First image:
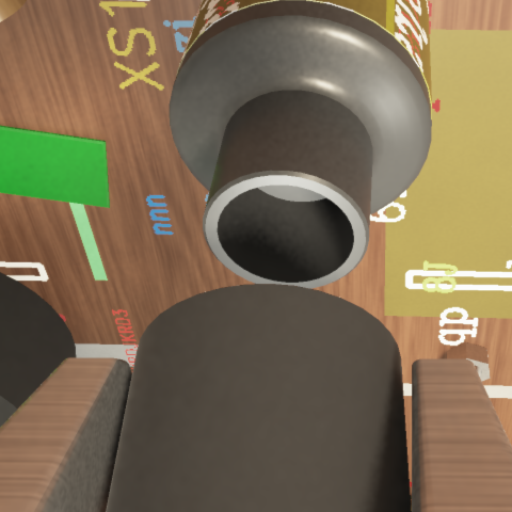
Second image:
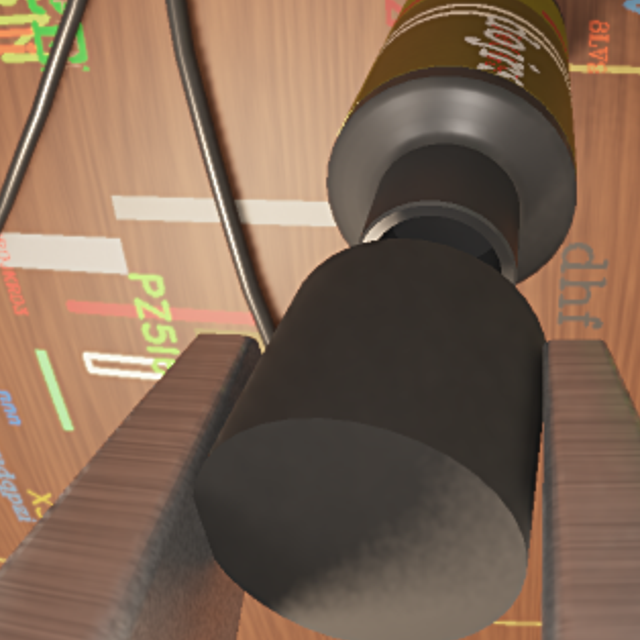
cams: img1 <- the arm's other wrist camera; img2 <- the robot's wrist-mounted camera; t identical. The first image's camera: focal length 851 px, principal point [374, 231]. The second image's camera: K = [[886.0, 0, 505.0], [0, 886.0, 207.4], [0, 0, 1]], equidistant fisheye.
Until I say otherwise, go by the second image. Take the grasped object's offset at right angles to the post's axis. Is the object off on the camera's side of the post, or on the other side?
the camera's side
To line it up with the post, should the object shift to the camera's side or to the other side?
the other side
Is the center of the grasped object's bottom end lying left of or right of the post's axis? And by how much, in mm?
Left, 0.3 mm
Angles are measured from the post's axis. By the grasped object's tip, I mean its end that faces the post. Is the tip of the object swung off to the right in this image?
Yes.
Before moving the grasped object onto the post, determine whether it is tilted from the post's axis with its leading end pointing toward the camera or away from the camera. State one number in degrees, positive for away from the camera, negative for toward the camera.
2
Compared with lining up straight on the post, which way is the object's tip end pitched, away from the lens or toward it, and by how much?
Away from the lens, 2°
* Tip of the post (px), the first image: [285, 236]
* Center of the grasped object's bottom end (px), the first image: [270, 365]
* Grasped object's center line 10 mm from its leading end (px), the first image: [264, 475]
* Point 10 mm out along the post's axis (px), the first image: [274, 318]
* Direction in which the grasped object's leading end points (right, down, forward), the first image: [-0.03, -0.73, 0.69]
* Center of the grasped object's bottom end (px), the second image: [415, 353]
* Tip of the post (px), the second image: [434, 274]
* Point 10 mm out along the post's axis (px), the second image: [422, 337]
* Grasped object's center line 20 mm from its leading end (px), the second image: [359, 532]
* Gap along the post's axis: 13.9 mm
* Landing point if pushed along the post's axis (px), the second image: [433, 261]
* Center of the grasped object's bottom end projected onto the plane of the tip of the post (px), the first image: [287, 246]
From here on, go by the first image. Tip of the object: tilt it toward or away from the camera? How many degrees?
Away, 2°
